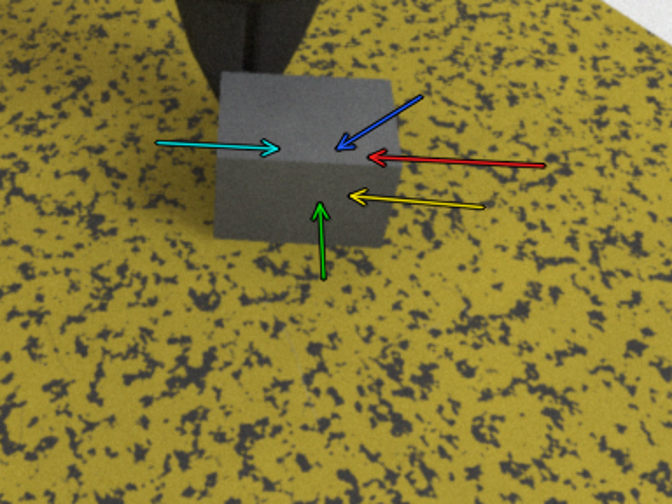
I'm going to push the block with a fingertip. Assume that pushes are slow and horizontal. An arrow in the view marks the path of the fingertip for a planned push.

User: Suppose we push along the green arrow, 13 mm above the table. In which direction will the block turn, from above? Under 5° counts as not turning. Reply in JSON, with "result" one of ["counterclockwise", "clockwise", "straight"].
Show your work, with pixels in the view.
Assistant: The push goes from (323, 278) to (319, 204).
In the view, it goes mostly up.
The center of mass is at (301, 159). Projected to the push's height, it's at (298, 177).
The push's line passes right of the center of mass.
Pushing up, right of the center of mass, turns it counterclockwise.
Answer: {"result": "counterclockwise"}
